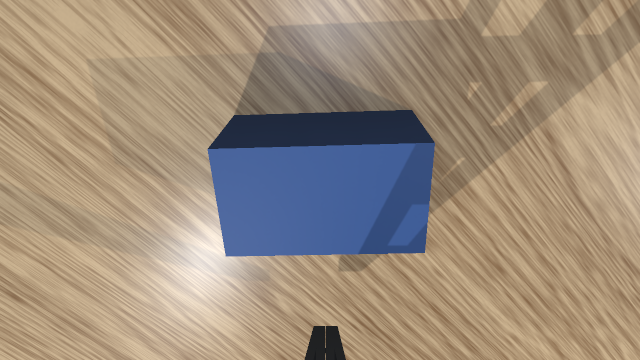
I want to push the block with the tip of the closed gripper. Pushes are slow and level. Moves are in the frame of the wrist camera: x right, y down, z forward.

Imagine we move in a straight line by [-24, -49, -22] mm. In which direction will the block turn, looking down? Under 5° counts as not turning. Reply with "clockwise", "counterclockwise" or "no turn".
clockwise

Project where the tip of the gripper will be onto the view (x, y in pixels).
[223, 160]

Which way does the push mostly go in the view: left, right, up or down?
up

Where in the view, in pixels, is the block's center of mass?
[323, 179]

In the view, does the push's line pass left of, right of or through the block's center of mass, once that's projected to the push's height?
Left of it

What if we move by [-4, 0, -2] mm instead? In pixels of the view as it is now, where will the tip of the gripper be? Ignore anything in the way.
[310, 333]

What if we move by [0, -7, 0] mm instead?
[325, 305]
